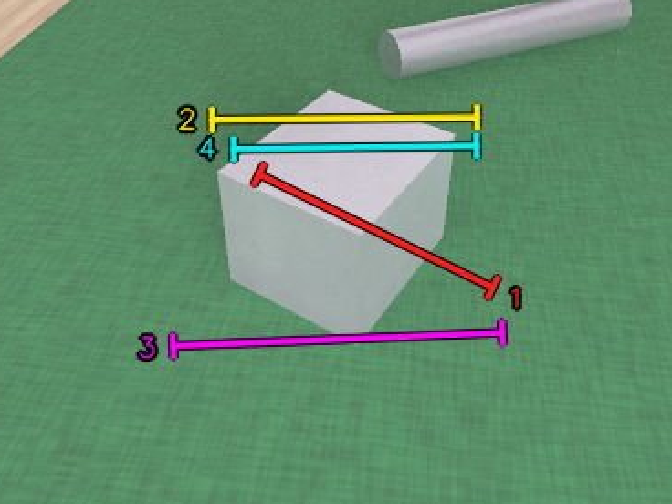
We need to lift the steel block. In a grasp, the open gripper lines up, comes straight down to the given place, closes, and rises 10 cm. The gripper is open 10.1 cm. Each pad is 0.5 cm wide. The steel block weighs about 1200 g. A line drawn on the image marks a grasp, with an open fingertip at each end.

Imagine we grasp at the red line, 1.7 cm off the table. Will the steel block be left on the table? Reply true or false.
false
